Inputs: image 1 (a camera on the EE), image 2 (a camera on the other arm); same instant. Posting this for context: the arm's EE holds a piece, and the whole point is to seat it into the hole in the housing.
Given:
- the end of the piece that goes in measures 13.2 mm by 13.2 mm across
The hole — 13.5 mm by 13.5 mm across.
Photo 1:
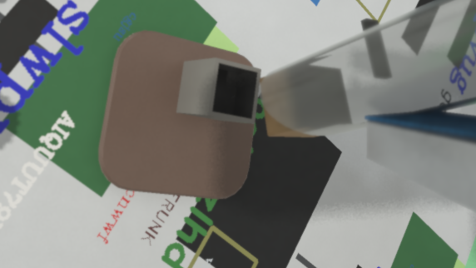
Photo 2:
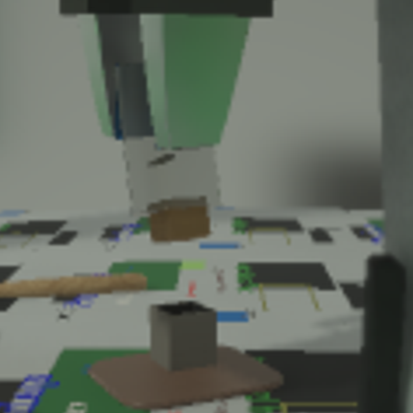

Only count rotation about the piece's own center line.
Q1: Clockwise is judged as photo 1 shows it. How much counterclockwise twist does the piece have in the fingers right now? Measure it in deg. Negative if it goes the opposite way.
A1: -6

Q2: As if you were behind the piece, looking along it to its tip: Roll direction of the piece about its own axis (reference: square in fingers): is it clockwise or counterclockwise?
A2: Clockwise

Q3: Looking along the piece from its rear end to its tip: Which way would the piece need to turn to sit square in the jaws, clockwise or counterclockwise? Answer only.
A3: Counterclockwise

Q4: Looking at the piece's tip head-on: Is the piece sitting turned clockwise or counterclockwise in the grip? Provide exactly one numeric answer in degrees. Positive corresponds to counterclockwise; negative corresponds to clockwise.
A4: 6

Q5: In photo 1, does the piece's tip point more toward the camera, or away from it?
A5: Away
